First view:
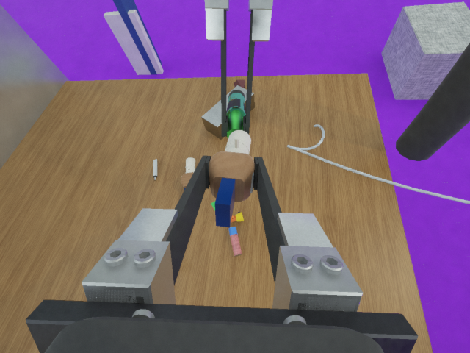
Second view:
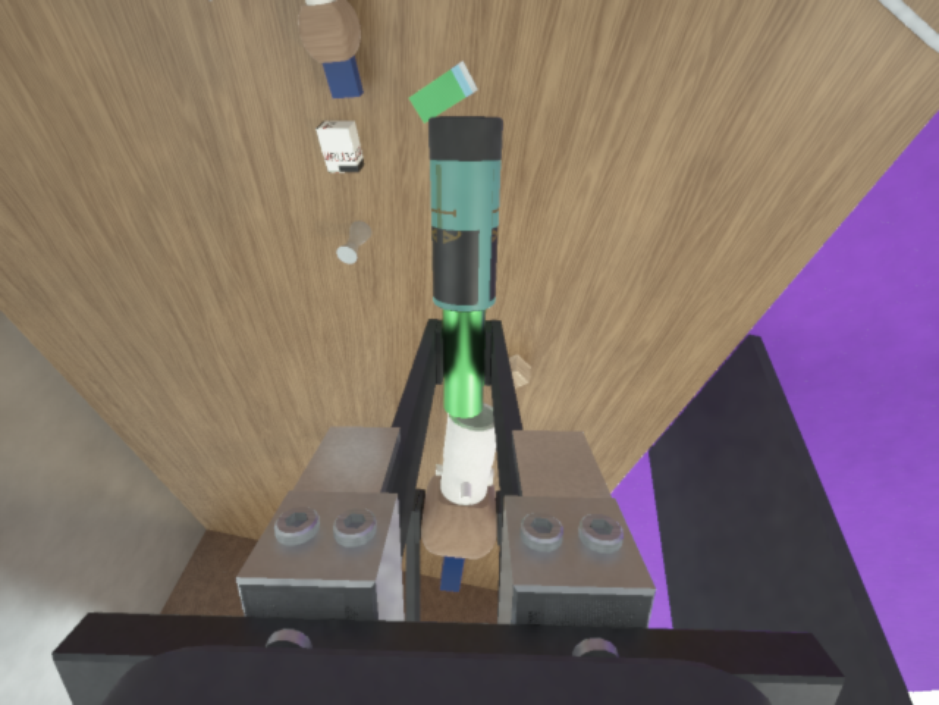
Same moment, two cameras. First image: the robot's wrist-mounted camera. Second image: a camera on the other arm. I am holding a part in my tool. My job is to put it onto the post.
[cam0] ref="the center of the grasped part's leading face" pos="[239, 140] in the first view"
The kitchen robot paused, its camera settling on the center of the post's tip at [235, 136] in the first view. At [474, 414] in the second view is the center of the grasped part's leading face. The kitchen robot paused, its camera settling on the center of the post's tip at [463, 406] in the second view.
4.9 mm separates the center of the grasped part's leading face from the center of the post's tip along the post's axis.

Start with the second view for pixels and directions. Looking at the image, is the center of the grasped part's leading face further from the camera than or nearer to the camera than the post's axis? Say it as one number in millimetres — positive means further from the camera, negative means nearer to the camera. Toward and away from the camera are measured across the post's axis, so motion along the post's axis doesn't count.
1
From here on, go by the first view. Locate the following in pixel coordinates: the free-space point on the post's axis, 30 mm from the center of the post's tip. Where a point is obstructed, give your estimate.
[234, 153]
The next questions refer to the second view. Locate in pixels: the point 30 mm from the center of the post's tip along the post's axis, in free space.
[463, 465]
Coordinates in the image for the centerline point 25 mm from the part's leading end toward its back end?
[467, 463]
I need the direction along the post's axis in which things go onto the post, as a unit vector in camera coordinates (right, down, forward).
[0.01, -0.91, -0.42]
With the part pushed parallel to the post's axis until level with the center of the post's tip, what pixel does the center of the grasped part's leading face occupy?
[475, 404]
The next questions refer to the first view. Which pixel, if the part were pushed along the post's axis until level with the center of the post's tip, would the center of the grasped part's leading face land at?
[239, 137]
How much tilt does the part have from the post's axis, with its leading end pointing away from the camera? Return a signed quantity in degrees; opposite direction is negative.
0
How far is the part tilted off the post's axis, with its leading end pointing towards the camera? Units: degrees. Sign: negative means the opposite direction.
0
